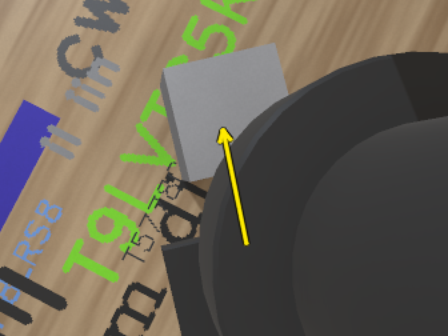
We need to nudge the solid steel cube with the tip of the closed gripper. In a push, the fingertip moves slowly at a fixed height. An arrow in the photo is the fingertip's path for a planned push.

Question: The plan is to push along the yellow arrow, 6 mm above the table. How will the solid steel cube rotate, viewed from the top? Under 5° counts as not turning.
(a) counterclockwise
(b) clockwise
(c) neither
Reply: c

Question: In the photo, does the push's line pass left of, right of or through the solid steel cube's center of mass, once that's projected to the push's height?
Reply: Through it

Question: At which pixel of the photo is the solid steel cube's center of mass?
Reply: (224, 116)

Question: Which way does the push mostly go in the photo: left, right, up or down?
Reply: up

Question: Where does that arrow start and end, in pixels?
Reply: From (246, 243) to (223, 130)
